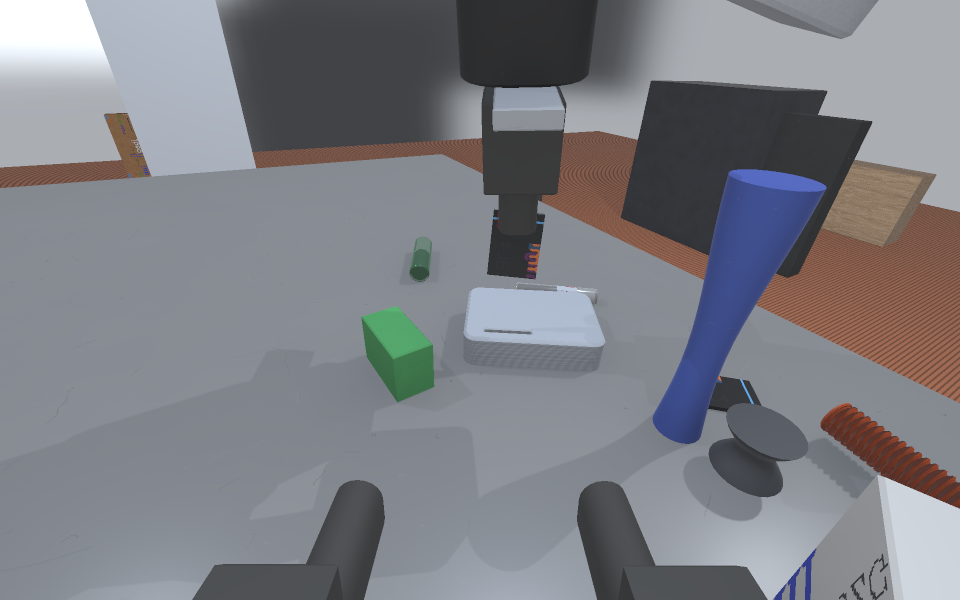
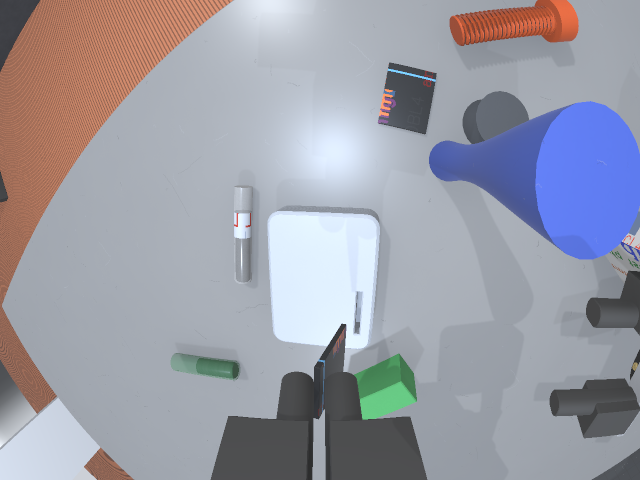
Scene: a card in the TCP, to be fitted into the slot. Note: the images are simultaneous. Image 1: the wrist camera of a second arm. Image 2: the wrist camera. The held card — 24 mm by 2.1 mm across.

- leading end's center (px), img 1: [511, 276]
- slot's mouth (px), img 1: [507, 331]
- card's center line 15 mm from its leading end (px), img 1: [514, 246]
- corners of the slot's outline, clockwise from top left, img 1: [484, 328], [531, 330], [531, 333], [484, 331]
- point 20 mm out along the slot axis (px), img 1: [510, 298]
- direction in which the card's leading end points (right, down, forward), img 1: [-0.10, 0.93, 0.35]
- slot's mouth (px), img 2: [358, 314]
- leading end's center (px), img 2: [342, 348]
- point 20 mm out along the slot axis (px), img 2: [355, 335]
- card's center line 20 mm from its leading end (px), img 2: [327, 375]
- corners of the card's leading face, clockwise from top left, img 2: [341, 323], [346, 324], [343, 371], [338, 370]
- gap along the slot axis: 29.8 mm
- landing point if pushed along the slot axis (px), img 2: [348, 314]
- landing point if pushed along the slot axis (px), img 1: [507, 325]
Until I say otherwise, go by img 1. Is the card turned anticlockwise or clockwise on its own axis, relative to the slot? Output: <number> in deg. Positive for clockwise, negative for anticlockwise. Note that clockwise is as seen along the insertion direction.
0
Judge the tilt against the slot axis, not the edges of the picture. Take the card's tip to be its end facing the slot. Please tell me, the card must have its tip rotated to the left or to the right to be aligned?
To the right.
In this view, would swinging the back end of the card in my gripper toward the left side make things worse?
No
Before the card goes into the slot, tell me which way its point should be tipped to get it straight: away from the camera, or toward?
Away
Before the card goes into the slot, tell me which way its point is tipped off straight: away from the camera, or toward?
Toward
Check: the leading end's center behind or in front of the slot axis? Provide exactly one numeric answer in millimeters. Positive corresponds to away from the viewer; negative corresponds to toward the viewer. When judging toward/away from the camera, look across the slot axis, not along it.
4.6
